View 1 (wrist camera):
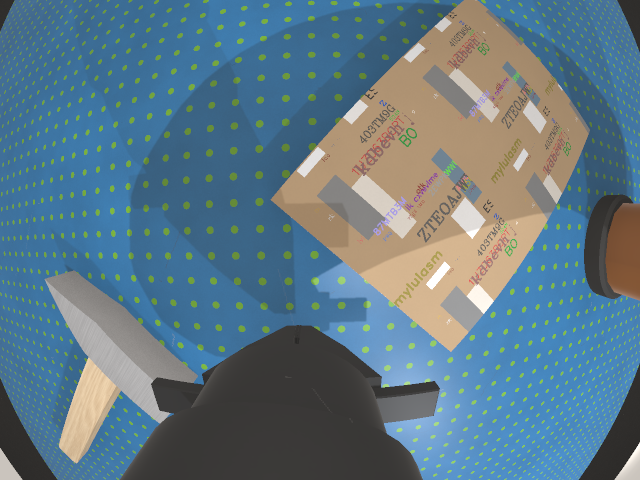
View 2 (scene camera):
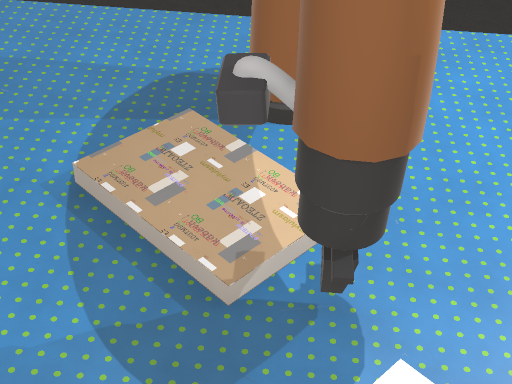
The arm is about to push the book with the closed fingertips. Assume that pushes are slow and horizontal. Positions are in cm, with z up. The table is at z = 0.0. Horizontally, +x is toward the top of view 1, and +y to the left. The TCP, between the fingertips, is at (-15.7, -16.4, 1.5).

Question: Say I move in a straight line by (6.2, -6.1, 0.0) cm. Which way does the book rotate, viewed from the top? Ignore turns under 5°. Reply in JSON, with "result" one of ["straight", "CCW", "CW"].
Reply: {"result": "straight"}

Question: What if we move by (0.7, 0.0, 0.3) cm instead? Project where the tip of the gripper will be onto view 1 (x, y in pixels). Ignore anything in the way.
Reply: (298, 327)
